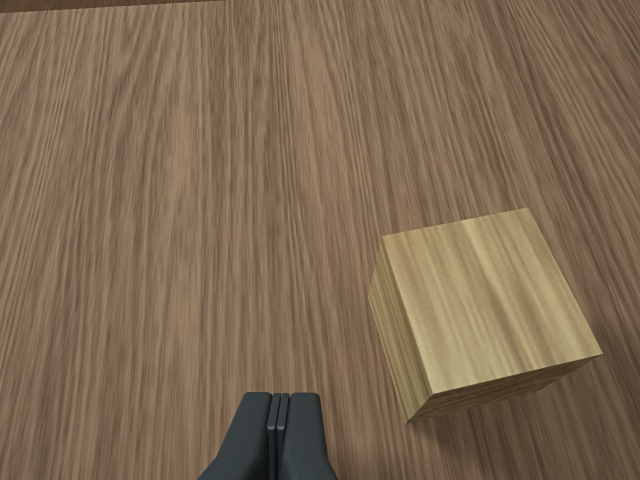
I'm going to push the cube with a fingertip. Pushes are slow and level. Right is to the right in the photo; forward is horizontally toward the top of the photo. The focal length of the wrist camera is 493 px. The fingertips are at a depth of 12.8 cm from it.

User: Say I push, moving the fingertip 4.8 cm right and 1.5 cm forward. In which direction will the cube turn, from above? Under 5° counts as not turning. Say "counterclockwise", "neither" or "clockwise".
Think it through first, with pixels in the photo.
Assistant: The push goes from (281, 422) to (457, 366).
In the photo, it goes mostly right.
The center of mass is at (464, 320). Projected to the push's height, it's at (456, 331).
The push's line passes below the center of mass.
Pushing right, below the center of mass, turns it counterclockwise.
Answer: counterclockwise

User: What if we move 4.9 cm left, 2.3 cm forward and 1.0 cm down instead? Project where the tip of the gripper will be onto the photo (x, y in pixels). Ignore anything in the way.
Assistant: (124, 348)

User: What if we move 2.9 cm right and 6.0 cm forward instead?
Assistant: (381, 225)

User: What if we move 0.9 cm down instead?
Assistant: (283, 427)

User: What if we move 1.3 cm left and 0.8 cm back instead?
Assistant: (230, 455)

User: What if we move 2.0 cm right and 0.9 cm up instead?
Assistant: (359, 416)
